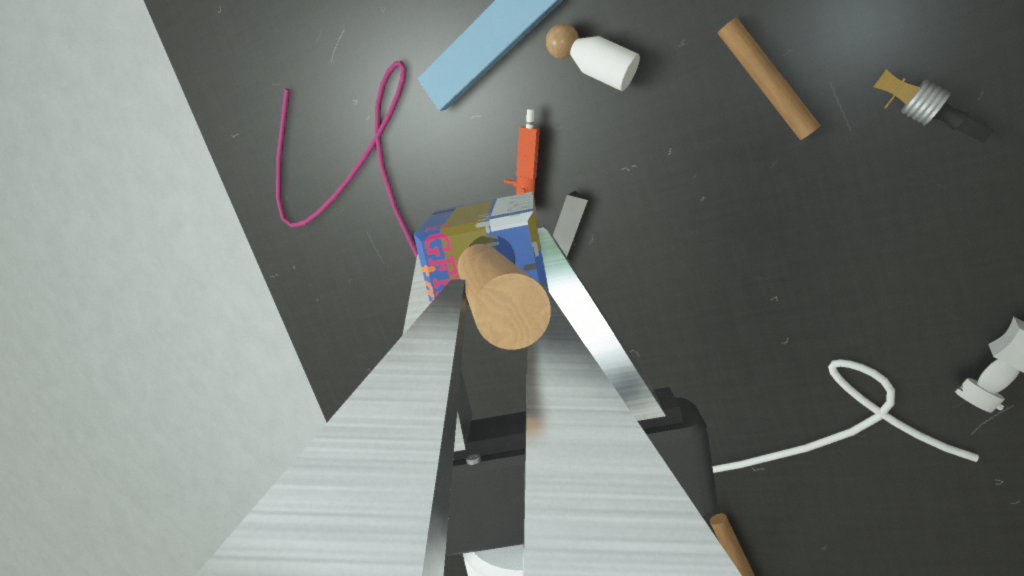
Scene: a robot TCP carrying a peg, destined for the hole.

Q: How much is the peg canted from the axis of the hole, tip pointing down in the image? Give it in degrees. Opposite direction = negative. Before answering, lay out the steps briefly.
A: Tip at [480, 266]
50 mm back along its center line: [496, 289]
If it were straight, that would be at [463, 320]
The difference has a component of 29.6 px up in the image
At about 4.58 px/mm, that's 29.6 / 4.58 = 6.5 mm
Its back end leans asin(6.5 / 50) = 7° that way, so its tip points down in the image
Final answer: 7

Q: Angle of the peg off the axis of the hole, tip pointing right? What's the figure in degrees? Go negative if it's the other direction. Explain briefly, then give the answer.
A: Tip at [480, 266]
50 mm back along its center line: [496, 289]
If it were straight, that would be at [463, 320]
The difference has a component of 33.4 px right
At about 4.76 px/mm, that's 33.4 / 4.76 = 7.0 mm
Its back end leans asin(7.0 / 50) = 8° that way, so its tip points left
Final answer: -8

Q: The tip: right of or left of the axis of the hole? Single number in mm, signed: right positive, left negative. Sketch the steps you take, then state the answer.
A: Tip at [480, 266], hole at [490, 259]
Gap along the axis ≈ 12.3 mm
Pushed straight in, it lands at [483, 257]
Its miss has a component of 7.1 px left
Scale that way ≈ 3.32 px/mm
Offset = 7.1 / 3.32 = 2.1 mm
Final answer: -2.1

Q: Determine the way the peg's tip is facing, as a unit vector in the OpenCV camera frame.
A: [-0.12, -0.13, 0.99]
